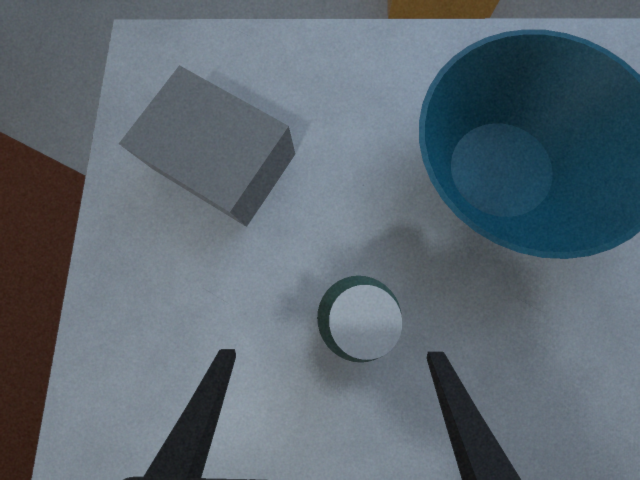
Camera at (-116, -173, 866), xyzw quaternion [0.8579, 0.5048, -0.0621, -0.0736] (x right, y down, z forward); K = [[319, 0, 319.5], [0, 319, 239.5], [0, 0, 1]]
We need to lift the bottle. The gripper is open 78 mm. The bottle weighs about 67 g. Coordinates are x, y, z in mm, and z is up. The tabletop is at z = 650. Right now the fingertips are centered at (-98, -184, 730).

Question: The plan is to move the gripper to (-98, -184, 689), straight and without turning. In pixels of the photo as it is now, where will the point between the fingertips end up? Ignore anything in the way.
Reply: (330, 341)

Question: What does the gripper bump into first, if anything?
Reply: Nothing

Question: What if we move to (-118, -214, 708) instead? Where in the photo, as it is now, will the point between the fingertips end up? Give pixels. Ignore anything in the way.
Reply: (254, 339)

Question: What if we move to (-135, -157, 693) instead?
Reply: (339, 254)

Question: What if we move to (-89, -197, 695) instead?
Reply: (315, 371)

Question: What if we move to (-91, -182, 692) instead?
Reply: (339, 352)
